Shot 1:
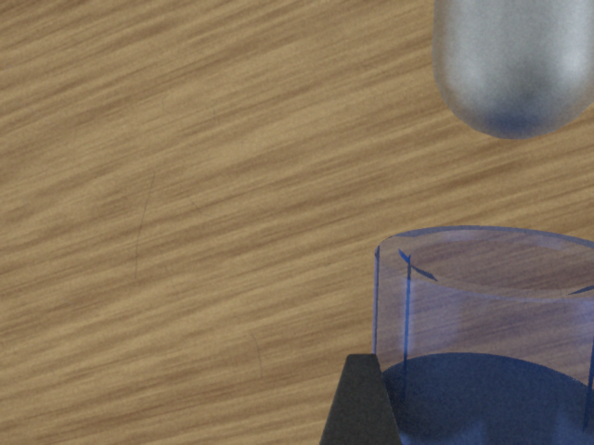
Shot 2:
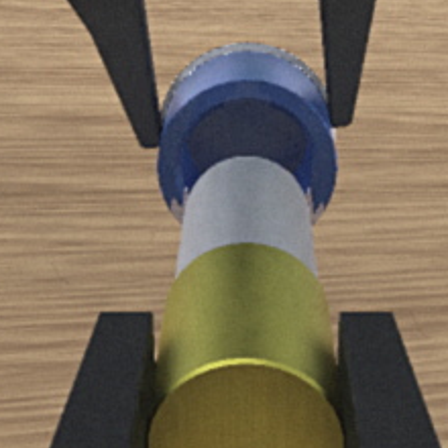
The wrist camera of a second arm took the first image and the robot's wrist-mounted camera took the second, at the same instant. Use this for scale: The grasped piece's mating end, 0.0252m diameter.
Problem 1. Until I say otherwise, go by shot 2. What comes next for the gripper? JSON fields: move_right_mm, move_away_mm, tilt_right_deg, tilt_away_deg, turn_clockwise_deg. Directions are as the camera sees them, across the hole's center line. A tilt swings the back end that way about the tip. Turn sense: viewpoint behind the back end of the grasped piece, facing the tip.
{"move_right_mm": 0.0, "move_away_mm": 0.0, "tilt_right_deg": 0, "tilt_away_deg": 0, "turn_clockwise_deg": 0}
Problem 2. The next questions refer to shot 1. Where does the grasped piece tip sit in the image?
(512, 137)
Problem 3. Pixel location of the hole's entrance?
(503, 254)
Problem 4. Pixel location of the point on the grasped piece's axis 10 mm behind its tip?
(517, 69)
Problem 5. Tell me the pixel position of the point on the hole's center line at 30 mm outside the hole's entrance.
(518, 59)
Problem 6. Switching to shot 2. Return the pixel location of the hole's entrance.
(247, 169)
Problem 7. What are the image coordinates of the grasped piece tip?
(247, 198)
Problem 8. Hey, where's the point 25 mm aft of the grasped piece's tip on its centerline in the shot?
(246, 244)
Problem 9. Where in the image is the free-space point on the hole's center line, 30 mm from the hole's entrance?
(247, 218)
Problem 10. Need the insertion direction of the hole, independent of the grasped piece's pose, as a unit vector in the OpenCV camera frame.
[0.00, -0.47, 0.88]
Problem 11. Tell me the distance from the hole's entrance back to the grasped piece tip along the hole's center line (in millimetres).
18.5 mm
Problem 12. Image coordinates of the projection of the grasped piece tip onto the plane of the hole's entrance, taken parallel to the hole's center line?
(247, 169)
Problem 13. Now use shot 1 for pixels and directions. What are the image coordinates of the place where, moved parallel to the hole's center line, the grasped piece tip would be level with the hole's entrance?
(503, 254)
